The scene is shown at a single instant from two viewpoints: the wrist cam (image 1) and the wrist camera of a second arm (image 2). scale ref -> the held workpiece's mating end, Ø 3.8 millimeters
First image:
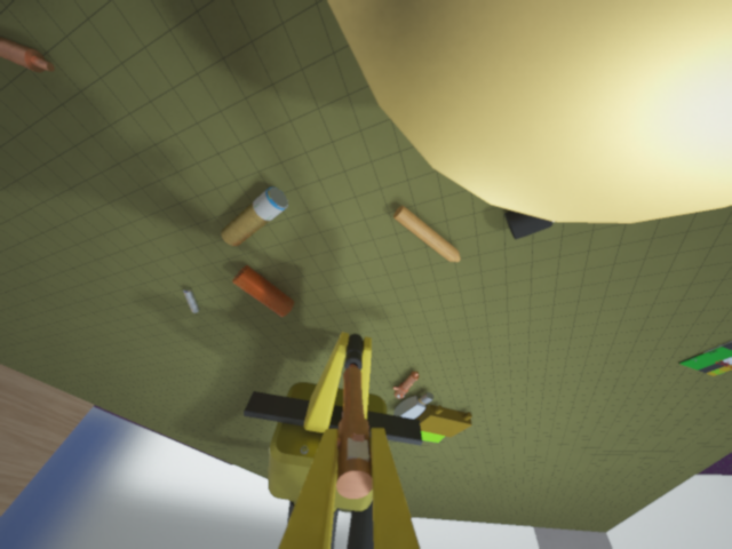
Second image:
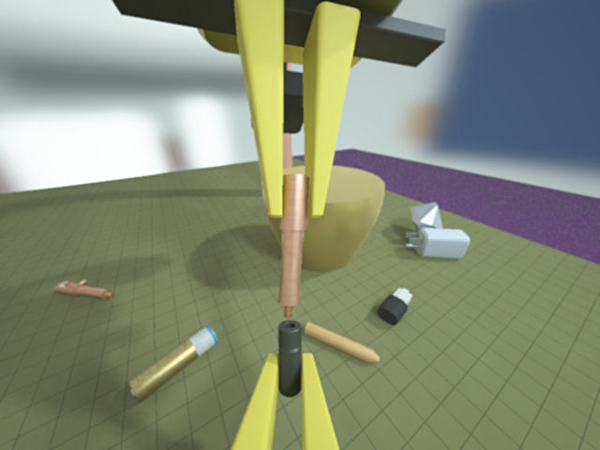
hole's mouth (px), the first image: [353, 366]
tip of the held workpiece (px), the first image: [352, 367]
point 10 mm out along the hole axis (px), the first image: [352, 379]
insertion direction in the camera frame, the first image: [-0.01, -0.27, 0.96]
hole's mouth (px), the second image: [289, 325]
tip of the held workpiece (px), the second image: [288, 316]
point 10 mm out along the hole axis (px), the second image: [289, 300]
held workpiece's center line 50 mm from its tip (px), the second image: [294, 193]
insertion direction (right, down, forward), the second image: [0.00, 1.00, 0.04]
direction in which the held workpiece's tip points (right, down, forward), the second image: [-0.05, 1.00, 0.03]
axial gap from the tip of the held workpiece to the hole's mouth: 3.0 mm
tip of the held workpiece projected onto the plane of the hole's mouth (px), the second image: [288, 323]
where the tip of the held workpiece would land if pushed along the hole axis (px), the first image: [352, 363]

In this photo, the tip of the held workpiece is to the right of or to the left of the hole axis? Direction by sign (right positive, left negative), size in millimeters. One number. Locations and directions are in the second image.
-0.6

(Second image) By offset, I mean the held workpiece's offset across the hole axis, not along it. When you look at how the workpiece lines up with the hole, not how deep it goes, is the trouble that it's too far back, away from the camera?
Yes

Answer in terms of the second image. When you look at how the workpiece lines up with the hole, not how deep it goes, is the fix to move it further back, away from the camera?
No

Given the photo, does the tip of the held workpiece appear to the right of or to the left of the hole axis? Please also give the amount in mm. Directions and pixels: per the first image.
left, 0.5 mm
